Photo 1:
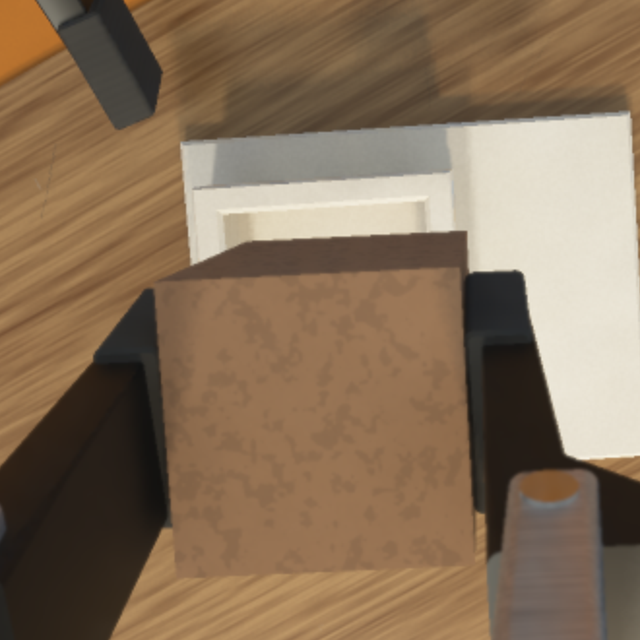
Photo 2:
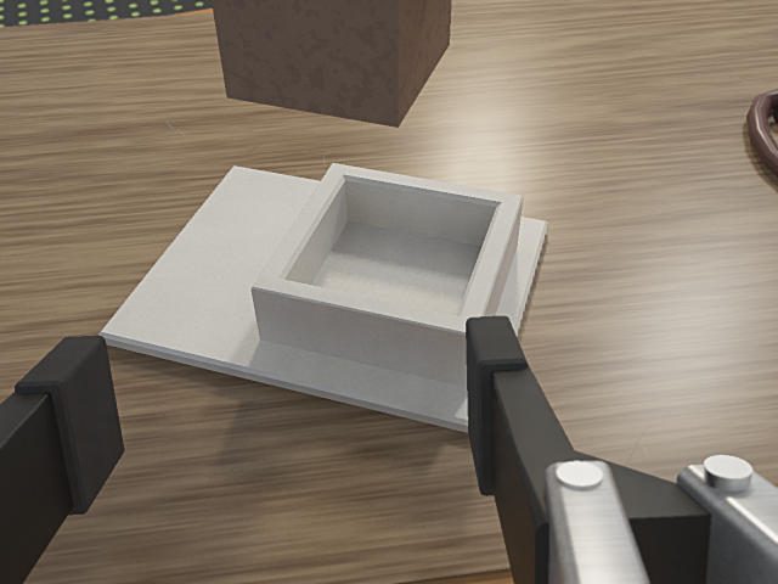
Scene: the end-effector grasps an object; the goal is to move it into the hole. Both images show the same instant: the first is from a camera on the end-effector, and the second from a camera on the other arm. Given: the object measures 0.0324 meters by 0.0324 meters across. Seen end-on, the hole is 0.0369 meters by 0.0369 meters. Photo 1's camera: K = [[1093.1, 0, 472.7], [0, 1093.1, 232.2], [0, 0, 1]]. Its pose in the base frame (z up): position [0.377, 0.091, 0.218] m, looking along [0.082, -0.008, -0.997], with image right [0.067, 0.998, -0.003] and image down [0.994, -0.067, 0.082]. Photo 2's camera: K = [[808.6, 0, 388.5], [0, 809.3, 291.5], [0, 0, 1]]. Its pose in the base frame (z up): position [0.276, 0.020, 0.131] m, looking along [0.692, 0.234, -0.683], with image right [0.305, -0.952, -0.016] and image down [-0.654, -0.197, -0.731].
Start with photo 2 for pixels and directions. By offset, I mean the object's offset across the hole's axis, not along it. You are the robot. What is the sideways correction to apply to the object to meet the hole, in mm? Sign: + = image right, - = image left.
+9.2 mm
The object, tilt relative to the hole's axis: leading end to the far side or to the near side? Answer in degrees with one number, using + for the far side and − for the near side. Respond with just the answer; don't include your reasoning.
0
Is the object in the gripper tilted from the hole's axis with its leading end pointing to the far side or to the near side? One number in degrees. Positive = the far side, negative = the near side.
0
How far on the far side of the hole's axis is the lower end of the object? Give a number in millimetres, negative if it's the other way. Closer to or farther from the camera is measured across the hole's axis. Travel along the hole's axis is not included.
3.6
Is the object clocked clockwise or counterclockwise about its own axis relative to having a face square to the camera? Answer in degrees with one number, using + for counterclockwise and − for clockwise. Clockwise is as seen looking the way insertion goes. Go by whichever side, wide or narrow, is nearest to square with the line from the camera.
-22
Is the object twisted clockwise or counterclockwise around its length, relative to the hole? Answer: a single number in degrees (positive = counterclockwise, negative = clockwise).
-1
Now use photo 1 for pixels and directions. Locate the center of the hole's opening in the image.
(330, 308)
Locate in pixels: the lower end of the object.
(363, 344)
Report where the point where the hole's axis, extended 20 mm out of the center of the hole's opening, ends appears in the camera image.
(314, 326)
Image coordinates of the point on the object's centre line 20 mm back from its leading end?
(346, 373)
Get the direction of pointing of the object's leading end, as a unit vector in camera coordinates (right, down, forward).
[0.01, -0.09, 1.00]
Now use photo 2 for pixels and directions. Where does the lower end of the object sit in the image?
(343, 70)
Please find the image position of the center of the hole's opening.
(395, 238)
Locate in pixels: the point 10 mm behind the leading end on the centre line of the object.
(341, 18)
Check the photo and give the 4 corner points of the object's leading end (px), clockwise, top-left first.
(298, 22), (449, 44), (398, 127), (226, 97)
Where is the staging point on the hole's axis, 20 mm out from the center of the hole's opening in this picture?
(394, 160)
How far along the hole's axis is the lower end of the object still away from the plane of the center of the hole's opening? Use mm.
38.3 mm
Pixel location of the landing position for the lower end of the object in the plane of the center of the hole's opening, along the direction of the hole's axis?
(353, 229)
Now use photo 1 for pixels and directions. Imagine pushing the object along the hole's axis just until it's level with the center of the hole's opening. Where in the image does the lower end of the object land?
(384, 306)
